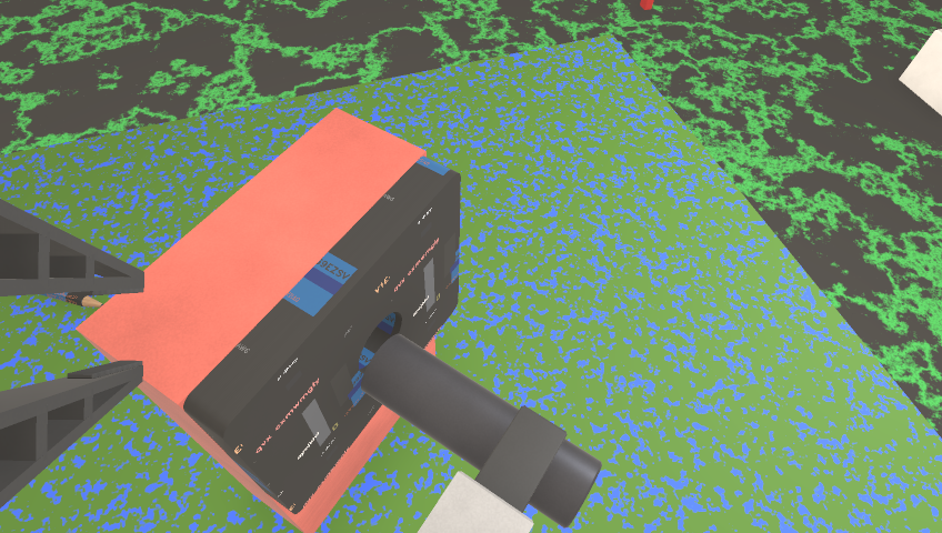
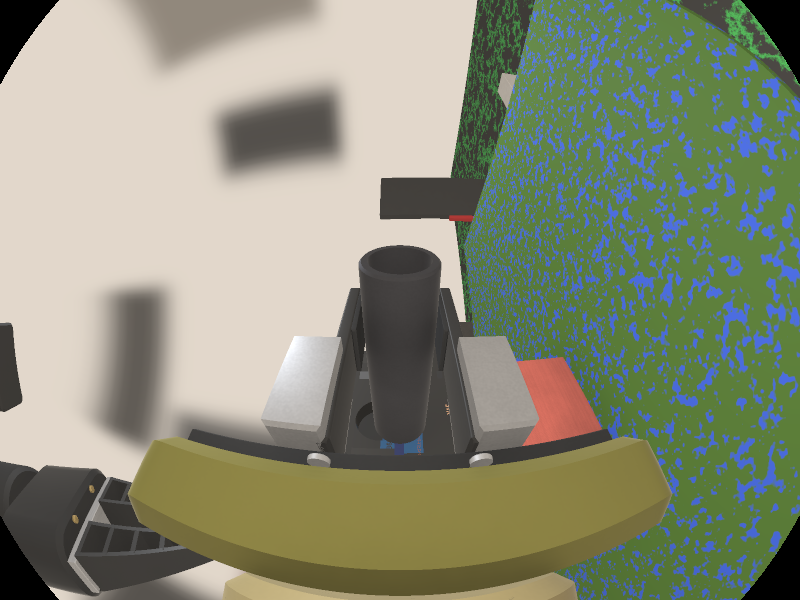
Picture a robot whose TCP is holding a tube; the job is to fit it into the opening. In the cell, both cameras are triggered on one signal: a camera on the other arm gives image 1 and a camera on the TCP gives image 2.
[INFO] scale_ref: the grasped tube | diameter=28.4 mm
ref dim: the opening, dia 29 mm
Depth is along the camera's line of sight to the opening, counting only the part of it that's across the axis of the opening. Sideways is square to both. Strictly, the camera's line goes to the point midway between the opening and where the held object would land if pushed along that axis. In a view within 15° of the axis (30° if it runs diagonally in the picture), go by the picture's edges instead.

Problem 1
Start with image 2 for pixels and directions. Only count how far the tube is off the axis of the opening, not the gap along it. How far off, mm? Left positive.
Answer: -10.7 mm

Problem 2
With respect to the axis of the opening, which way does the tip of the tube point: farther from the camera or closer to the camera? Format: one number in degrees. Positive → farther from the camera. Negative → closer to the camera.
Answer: 1

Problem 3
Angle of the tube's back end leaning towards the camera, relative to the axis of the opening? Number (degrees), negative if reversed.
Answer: 1

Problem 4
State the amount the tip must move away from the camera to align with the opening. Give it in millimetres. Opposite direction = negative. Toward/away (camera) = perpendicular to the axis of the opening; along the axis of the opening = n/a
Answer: 4.3

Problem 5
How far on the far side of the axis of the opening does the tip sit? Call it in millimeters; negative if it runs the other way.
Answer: -4.3

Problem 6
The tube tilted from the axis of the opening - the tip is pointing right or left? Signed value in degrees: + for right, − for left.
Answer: -1

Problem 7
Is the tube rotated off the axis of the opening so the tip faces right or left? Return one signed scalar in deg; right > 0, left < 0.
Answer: -1
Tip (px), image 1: [382, 362]
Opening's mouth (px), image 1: [381, 342]
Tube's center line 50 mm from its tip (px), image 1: [481, 427]
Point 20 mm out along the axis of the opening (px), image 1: [420, 366]
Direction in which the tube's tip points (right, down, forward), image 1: [-0.83, -0.48, 0.28]
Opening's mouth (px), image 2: [380, 419]
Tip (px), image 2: [399, 422]
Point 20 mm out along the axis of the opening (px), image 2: [377, 398]
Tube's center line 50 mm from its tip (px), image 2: [399, 359]
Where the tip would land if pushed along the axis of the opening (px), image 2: [400, 423]
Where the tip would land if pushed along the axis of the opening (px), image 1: [378, 360]

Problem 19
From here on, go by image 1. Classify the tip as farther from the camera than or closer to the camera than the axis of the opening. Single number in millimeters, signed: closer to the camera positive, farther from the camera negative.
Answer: -9.4

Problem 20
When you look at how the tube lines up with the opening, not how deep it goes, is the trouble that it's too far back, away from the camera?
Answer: Yes

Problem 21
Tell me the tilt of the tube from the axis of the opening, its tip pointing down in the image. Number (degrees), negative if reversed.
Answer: -1
